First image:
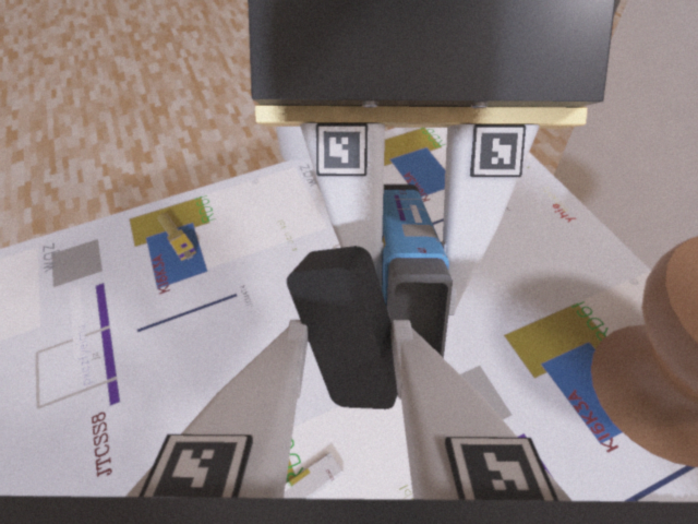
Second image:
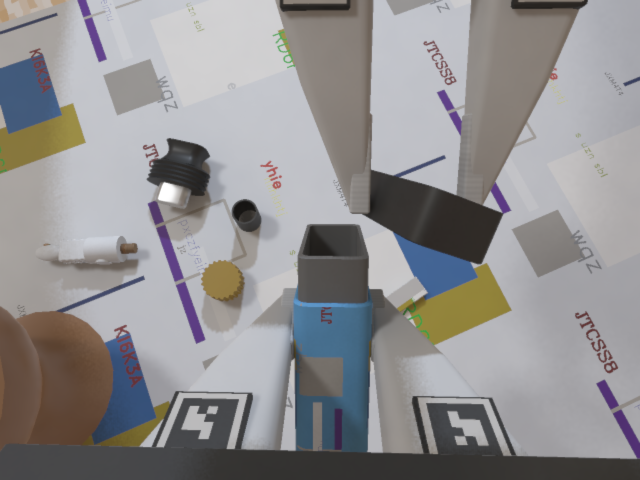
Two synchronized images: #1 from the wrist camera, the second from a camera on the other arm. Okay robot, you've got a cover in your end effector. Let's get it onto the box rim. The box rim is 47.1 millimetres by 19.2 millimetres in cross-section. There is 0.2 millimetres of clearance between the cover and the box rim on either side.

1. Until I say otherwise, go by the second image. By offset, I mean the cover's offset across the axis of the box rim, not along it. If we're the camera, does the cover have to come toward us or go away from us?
away from us

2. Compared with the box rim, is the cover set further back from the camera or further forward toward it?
Further forward

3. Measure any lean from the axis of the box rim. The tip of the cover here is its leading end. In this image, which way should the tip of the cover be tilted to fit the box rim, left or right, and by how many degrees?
Right, 19 degrees

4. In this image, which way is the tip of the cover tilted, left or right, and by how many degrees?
Left, 19 degrees

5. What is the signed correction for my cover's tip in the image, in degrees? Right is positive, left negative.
19°

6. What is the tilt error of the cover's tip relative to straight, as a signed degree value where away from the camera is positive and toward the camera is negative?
-6°

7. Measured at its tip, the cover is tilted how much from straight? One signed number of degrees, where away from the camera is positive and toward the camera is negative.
-6°

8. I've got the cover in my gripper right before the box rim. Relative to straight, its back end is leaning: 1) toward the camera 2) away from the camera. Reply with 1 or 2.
2

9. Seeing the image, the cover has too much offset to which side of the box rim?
The right

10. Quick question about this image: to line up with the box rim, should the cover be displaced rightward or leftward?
It should be displaced leftward.
